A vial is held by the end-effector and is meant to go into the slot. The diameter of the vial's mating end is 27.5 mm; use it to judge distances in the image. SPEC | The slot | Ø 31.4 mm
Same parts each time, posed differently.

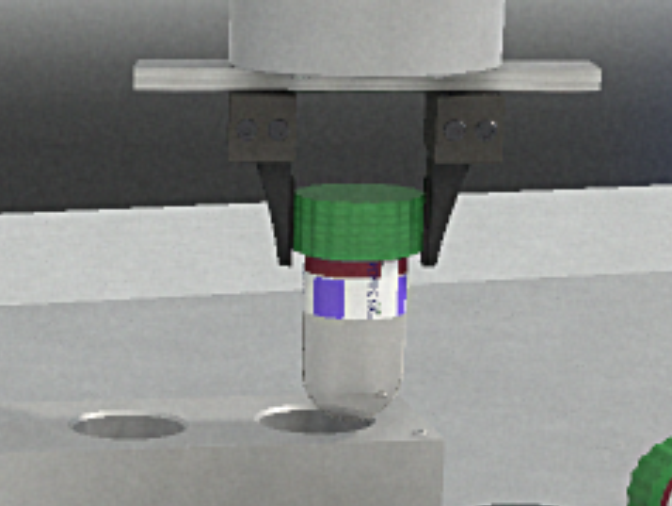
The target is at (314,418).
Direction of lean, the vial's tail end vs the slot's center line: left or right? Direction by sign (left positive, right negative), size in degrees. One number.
0

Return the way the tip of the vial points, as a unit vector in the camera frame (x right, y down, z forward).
[0.01, 0.94, 0.34]

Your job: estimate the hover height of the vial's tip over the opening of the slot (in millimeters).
3.8 mm

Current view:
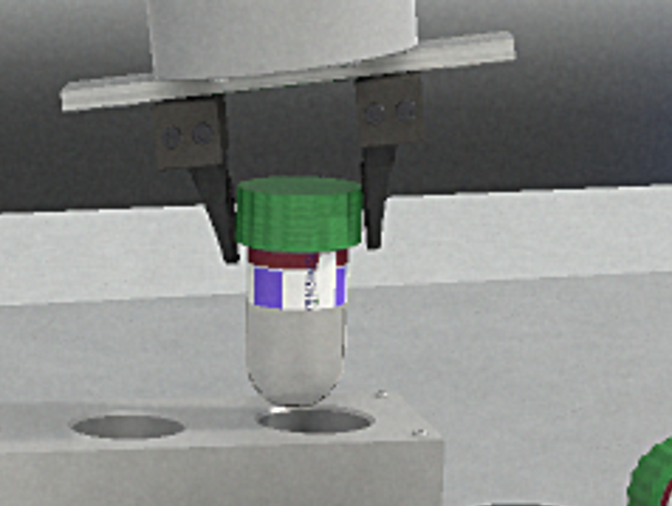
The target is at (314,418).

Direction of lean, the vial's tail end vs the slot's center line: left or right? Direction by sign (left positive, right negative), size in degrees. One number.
0

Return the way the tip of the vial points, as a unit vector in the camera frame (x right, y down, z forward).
[0.01, 0.94, 0.34]

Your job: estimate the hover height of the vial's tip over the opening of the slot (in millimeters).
3.3 mm

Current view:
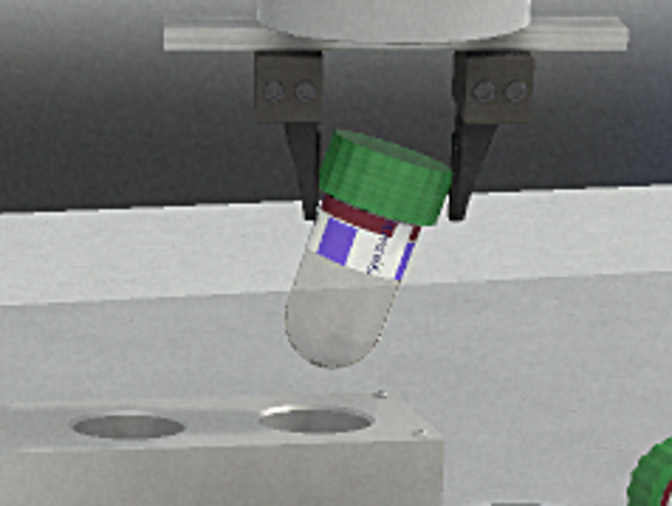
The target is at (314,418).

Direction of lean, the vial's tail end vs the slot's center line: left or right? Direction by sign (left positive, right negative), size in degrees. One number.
-18

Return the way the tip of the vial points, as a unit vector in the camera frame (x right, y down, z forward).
[-0.30, 0.89, 0.34]

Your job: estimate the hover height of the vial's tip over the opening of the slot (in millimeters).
16.1 mm

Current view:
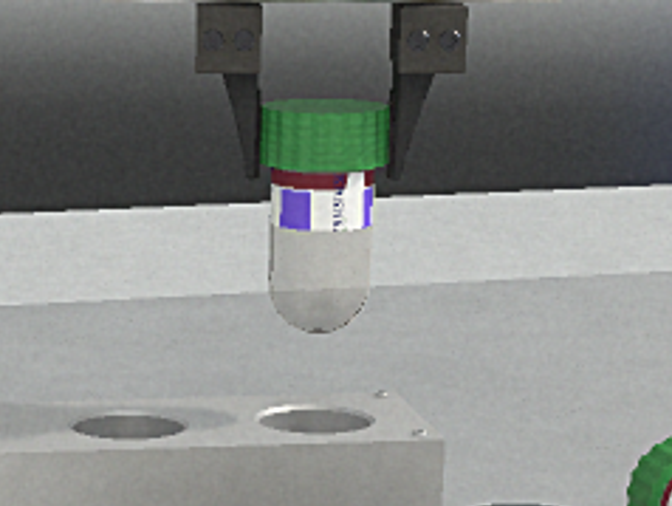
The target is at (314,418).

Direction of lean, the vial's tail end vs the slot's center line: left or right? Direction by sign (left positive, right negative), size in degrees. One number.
0

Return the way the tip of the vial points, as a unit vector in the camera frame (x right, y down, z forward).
[0.01, 0.94, 0.34]

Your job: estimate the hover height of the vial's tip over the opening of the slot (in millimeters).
24.6 mm

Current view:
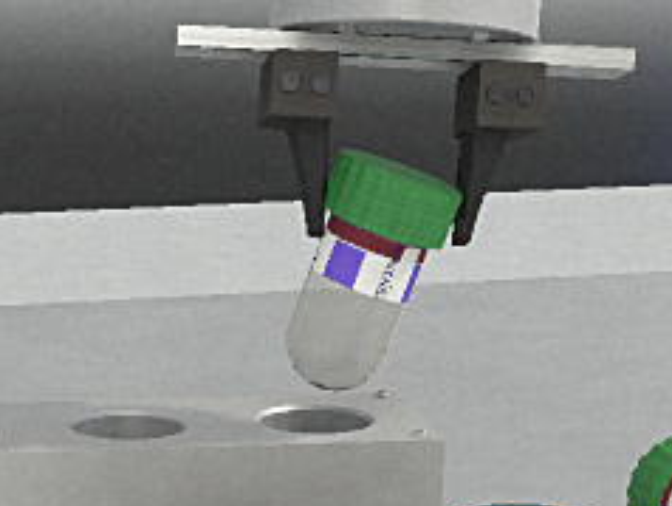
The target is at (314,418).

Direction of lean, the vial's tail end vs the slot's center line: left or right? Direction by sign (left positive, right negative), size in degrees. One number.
-19

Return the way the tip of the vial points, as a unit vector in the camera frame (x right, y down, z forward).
[-0.32, 0.88, 0.35]

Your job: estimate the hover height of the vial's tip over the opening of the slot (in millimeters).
12.5 mm

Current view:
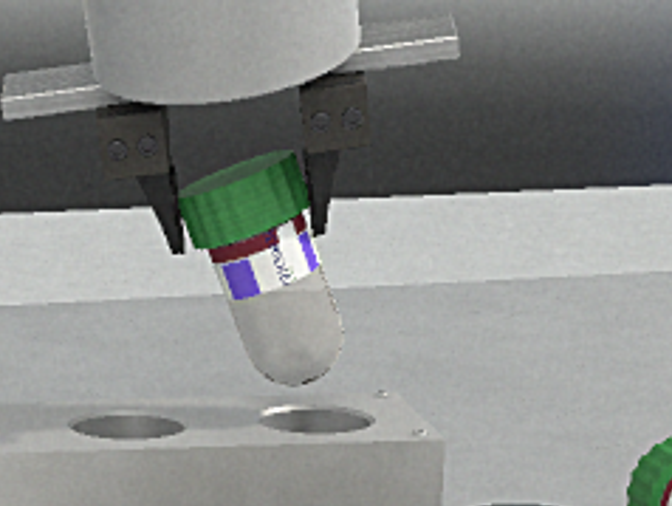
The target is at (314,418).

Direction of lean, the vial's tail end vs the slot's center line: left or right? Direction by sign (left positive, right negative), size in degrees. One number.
21

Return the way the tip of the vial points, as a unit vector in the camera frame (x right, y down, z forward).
[0.37, 0.89, 0.28]

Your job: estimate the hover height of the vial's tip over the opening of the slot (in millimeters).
10.5 mm

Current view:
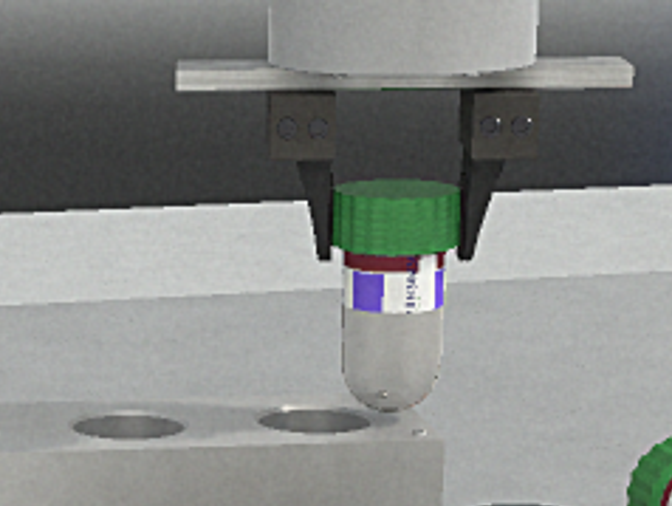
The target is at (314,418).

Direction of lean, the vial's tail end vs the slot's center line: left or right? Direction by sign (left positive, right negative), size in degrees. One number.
1

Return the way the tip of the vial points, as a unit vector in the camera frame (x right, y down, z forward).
[0.02, 0.94, 0.34]

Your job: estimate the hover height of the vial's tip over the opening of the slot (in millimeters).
2.5 mm

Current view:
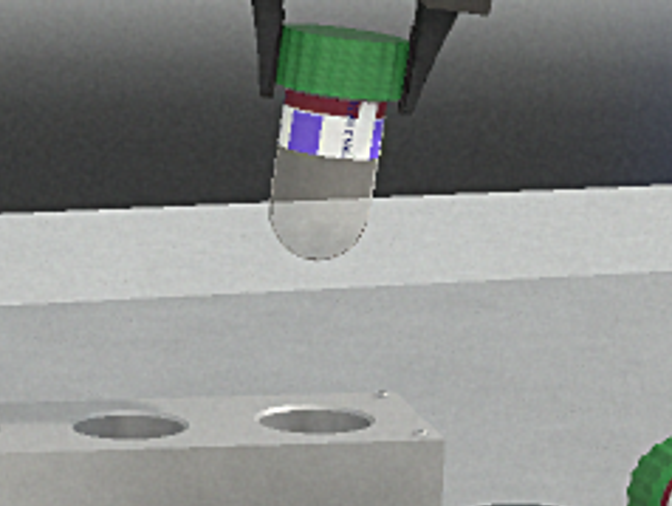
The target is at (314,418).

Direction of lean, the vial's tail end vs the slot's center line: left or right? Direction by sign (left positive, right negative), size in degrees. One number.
-7

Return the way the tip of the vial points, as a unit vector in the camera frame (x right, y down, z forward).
[-0.11, 0.93, 0.35]

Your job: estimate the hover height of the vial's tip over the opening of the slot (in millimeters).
43.1 mm
